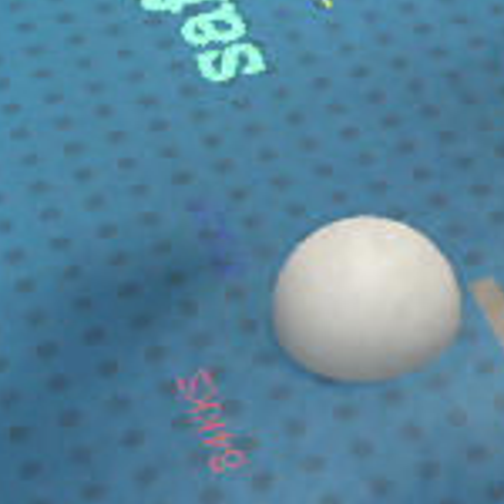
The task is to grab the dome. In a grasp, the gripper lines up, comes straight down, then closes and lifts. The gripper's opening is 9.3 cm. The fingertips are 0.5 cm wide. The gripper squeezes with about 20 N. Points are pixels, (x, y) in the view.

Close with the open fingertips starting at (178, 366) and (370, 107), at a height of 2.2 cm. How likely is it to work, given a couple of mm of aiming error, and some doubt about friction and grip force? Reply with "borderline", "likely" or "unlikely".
unlikely
